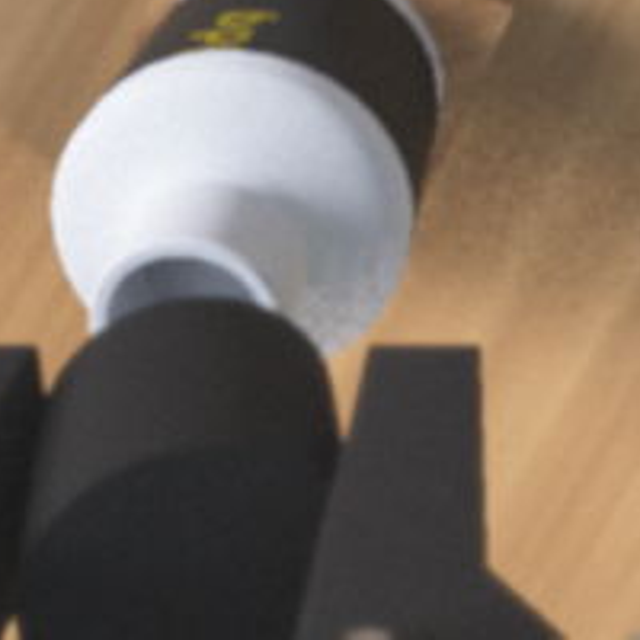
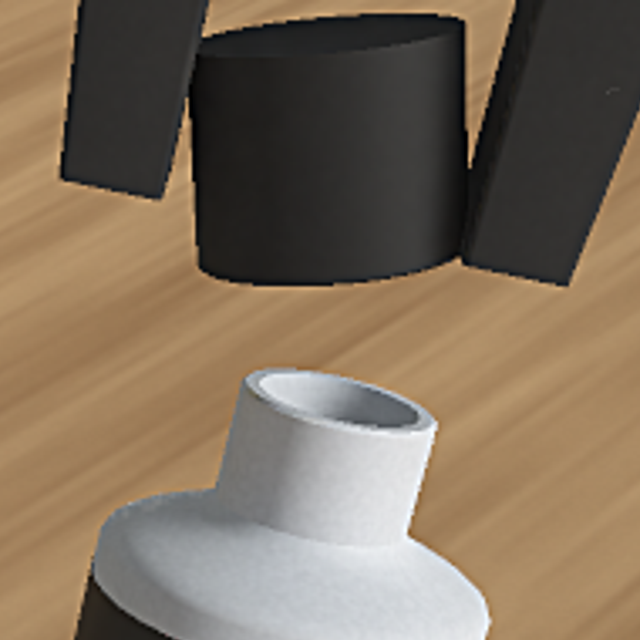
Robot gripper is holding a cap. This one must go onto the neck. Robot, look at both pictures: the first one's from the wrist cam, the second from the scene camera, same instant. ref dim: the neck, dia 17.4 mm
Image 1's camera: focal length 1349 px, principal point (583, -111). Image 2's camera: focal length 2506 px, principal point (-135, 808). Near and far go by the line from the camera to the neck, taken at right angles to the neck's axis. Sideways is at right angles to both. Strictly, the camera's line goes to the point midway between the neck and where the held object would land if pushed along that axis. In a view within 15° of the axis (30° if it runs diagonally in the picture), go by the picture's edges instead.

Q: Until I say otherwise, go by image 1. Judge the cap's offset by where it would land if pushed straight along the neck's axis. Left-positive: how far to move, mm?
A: 3.6 mm

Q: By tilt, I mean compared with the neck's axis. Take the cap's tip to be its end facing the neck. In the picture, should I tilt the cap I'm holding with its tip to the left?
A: No

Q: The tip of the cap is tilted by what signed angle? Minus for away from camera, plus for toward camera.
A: -7°

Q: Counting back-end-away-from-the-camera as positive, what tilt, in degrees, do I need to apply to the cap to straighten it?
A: 7 degrees
